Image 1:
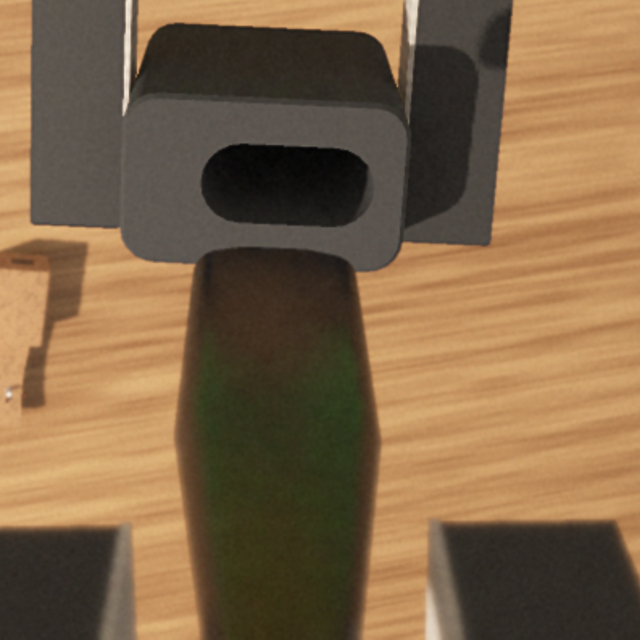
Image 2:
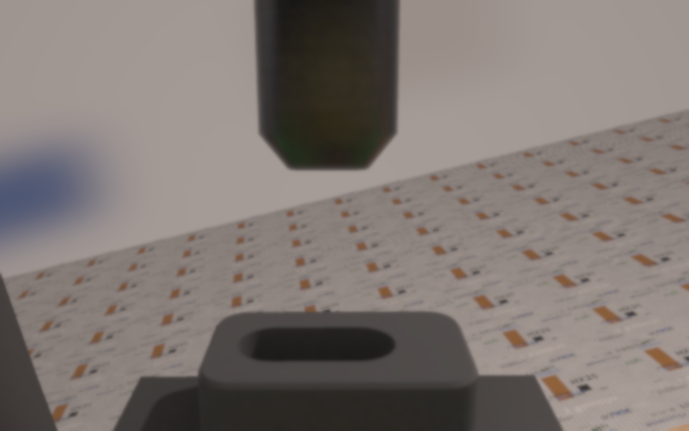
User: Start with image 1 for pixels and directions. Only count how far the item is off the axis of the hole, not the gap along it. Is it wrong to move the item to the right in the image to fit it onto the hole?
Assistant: No
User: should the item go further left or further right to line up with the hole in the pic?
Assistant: further right
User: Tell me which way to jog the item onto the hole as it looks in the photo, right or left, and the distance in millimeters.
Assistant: Right, 1.6 millimeters
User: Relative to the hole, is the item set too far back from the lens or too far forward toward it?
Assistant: Too far back from the lens, 0.7 mm.
